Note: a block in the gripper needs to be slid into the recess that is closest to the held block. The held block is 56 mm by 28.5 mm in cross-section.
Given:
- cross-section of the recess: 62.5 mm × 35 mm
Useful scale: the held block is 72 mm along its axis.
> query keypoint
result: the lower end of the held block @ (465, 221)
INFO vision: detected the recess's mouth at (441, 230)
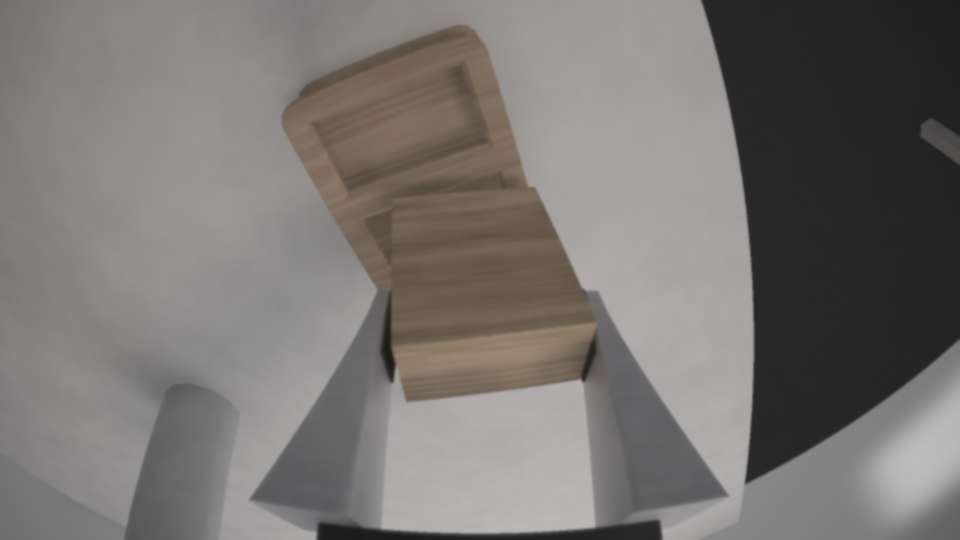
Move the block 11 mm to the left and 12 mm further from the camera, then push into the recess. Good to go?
Not yet. Swing the block's back end 2.2° nearer to the camera, pivoting on its leading end. Roll it 16.5° anticlockwise, as seen from its back end. Then make that move, and push it straight in.

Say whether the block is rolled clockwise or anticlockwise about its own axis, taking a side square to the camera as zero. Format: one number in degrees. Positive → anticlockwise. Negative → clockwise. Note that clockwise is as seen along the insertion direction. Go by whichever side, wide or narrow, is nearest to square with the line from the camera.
-8.4
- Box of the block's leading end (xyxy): [392, 186, 535, 255]
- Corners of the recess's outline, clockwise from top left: (361, 221), (497, 175), (517, 238), (393, 277)
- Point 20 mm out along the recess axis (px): (443, 257)
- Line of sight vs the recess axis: 34.5°
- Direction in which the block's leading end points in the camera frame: [-0.15, -0.66, 0.74]
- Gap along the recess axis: 14 mm
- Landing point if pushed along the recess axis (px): (462, 204)
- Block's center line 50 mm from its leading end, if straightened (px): (479, 308)
